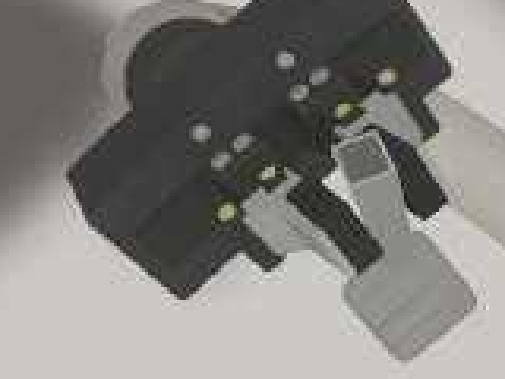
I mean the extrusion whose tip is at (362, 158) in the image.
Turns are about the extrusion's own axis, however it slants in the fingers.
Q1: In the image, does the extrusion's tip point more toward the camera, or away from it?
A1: Toward
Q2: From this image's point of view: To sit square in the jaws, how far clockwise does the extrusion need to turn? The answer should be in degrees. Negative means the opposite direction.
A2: -19
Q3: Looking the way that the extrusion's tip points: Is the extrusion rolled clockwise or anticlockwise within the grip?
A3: Anticlockwise
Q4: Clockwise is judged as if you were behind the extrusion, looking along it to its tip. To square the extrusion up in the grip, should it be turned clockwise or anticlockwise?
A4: Clockwise
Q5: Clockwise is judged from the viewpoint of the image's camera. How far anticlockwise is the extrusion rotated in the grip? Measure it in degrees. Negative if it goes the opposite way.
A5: -19
